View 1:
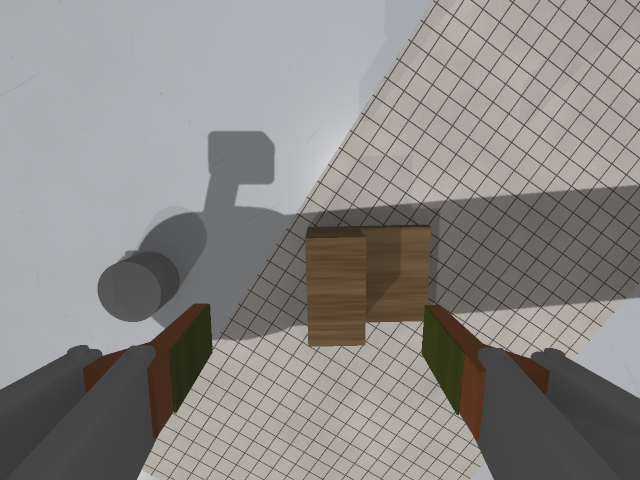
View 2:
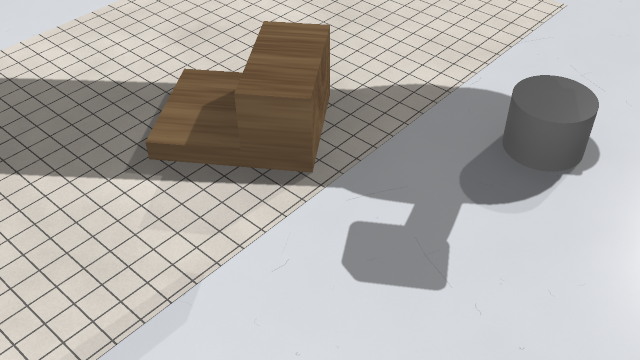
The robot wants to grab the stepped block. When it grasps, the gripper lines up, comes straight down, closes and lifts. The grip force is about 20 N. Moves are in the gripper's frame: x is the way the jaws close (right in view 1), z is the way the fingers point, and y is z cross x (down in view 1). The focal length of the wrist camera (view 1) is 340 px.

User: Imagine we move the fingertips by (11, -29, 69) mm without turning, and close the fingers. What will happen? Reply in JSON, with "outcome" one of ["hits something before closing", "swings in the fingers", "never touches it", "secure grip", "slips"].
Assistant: {"outcome": "secure grip"}

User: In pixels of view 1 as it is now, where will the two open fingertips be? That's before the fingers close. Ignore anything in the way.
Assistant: (267, 226) and (409, 227)
